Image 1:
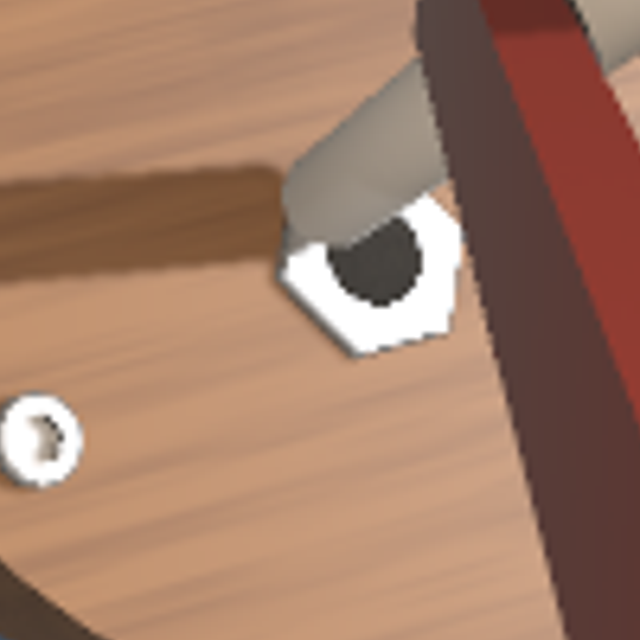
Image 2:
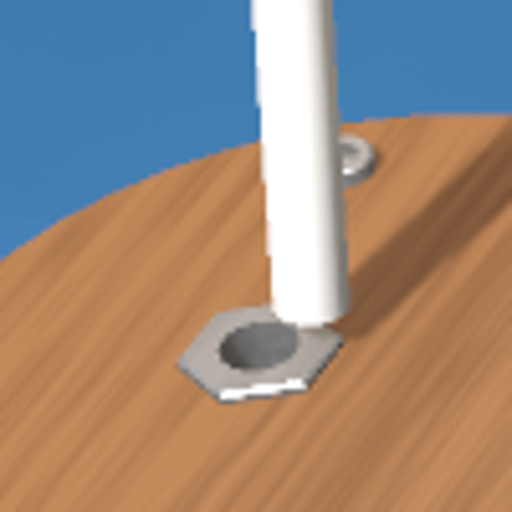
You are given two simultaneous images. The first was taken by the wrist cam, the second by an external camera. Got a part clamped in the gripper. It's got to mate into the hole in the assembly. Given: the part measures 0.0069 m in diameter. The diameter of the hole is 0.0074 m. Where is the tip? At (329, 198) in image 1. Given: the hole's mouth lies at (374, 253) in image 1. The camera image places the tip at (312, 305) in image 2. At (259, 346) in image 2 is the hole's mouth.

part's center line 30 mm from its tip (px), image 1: (433, 119)
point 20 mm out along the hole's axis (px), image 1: (484, 216)
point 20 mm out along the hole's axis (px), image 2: (221, 162)
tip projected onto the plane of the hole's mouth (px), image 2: (317, 333)
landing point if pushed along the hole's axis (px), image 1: (314, 204)
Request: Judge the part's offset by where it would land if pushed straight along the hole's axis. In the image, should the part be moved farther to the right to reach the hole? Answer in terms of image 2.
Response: No
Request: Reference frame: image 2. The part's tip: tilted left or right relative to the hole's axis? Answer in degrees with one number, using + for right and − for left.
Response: -7
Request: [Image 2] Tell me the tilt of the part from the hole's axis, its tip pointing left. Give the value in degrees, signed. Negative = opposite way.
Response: 7
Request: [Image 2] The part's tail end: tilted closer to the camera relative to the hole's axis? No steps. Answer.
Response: no
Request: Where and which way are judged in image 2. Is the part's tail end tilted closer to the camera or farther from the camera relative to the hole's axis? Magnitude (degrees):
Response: farther, 4°
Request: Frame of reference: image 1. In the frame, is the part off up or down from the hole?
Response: up
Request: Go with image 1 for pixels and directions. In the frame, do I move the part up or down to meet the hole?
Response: down
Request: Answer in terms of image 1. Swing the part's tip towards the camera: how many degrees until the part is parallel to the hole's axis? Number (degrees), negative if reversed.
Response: 7
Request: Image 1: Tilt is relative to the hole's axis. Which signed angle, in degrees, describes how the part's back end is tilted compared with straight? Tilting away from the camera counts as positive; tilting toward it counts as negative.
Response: -7°
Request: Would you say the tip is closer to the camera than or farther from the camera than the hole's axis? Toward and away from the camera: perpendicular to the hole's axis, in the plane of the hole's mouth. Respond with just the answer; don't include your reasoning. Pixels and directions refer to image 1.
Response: closer
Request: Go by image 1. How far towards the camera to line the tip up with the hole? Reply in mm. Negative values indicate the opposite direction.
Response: -2.9
